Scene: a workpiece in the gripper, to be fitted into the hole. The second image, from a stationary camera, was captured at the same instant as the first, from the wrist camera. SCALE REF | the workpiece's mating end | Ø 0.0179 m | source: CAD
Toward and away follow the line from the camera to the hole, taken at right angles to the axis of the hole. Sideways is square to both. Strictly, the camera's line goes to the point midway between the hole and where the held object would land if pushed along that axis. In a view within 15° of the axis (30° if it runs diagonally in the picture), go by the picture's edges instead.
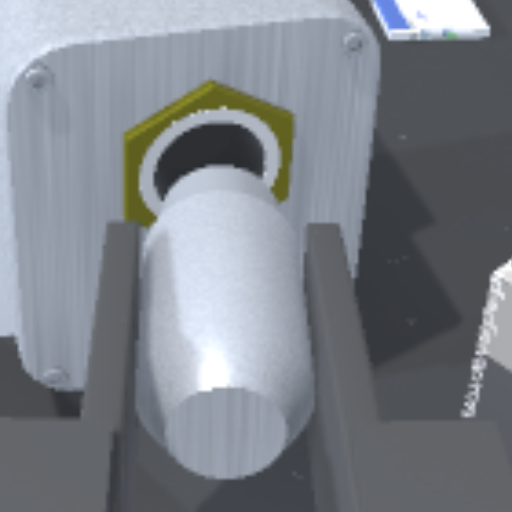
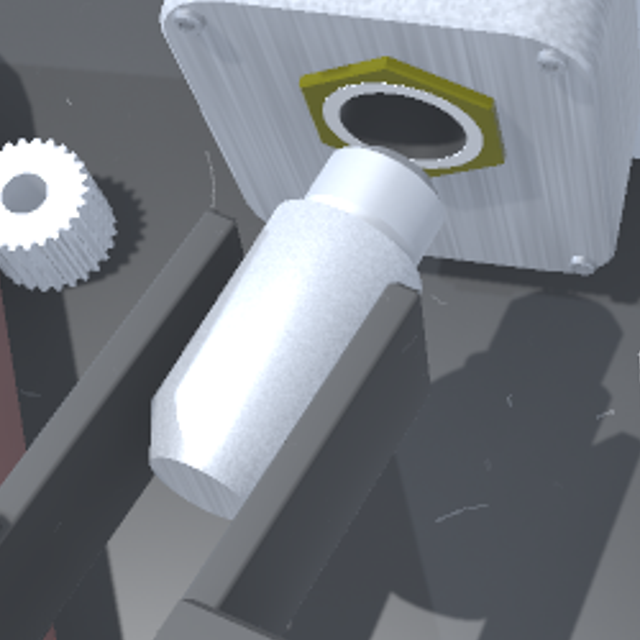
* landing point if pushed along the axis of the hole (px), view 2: (405,136)
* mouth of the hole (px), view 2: (403,127)
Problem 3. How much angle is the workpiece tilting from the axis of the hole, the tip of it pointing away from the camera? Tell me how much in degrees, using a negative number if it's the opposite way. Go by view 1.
+11
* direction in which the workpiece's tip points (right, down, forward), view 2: [0.41, -0.80, 0.45]
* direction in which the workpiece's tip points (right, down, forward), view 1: [0.00, -0.47, 0.88]
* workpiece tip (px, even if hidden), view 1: (219,208)
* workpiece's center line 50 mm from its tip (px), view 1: (225,418)
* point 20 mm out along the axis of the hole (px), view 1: (247,248)
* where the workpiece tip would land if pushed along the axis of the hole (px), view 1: (208,185)
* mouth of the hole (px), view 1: (210,170)
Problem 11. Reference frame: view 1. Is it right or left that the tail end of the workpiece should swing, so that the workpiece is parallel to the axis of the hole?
right
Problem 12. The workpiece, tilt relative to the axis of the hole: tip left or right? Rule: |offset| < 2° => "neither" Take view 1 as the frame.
right
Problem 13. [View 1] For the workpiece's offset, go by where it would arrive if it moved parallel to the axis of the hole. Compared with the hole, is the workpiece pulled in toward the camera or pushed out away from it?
Pushed out
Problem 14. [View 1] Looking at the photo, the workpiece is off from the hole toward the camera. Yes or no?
No
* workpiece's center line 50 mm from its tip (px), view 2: (213,470)
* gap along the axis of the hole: 0.63 cm
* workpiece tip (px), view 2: (395,175)
